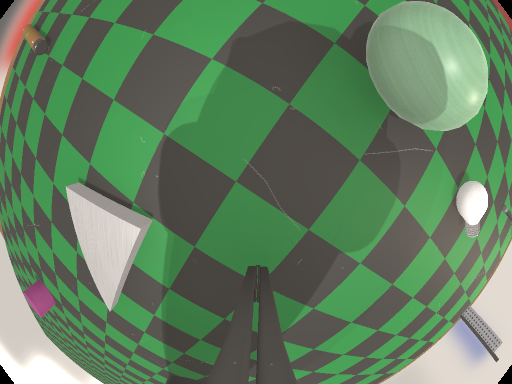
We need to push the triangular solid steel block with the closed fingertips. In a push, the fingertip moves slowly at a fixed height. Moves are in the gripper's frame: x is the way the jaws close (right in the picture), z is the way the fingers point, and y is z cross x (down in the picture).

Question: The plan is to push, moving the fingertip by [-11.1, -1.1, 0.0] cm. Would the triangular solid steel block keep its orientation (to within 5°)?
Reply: No.
